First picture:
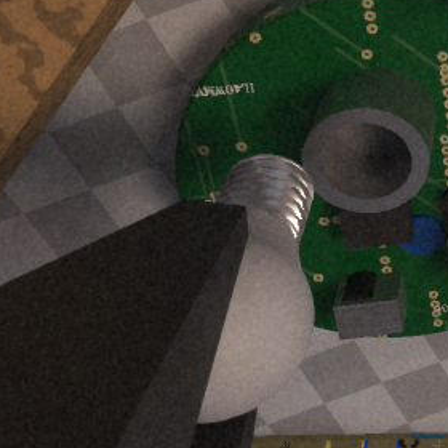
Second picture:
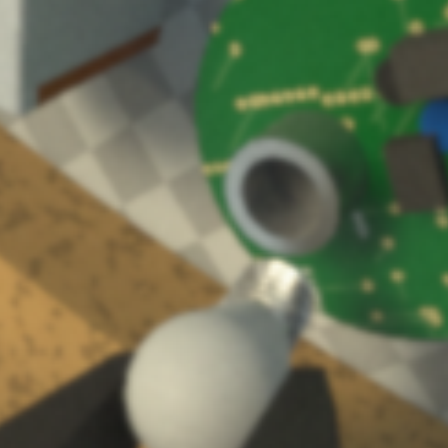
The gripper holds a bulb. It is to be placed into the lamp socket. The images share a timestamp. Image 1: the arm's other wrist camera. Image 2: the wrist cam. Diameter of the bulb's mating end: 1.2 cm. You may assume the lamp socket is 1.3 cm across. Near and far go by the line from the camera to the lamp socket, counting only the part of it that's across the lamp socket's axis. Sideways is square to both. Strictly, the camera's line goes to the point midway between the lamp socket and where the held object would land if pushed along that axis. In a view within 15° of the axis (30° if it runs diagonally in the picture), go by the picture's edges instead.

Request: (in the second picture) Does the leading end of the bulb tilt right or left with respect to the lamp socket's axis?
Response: Left
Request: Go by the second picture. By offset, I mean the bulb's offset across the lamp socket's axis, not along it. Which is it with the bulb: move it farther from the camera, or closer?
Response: Move it closer to the camera, 8 mm.
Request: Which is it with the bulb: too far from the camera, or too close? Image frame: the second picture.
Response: Too far from the camera, 8 mm.
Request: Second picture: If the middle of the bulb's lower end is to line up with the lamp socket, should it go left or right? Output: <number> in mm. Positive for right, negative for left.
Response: -9
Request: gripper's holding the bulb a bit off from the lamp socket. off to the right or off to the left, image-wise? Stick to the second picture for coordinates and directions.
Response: to the right
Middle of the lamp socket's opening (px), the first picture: [366, 161]
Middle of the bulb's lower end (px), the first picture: [270, 186]
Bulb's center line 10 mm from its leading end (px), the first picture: [251, 235]
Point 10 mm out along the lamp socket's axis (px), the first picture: [355, 201]
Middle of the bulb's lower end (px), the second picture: [277, 293]
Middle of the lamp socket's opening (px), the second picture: [280, 198]
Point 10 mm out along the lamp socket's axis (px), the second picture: [250, 228]
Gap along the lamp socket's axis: 6 mm
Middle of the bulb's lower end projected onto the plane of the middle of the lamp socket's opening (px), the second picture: [295, 272]
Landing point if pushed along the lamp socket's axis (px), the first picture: [281, 161]
